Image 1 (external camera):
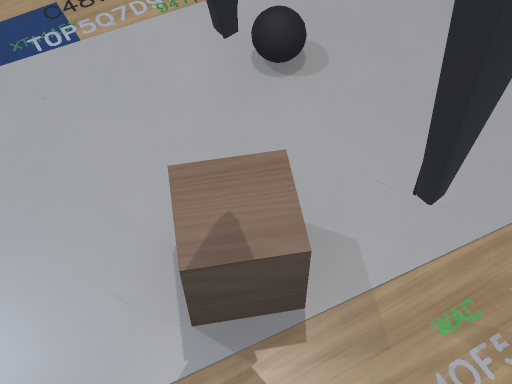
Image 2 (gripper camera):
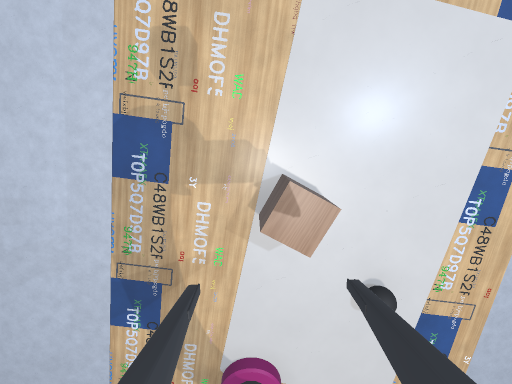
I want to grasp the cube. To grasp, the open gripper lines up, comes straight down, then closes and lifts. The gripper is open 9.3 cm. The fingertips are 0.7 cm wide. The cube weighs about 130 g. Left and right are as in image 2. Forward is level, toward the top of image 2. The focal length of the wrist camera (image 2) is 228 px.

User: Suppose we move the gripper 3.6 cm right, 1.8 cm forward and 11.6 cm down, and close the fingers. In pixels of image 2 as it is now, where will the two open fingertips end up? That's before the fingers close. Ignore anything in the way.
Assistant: [254, 209] and [337, 206]

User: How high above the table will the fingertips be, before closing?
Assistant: 3.5 cm

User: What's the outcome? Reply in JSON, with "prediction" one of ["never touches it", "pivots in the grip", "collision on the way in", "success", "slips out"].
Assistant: {"prediction": "success"}
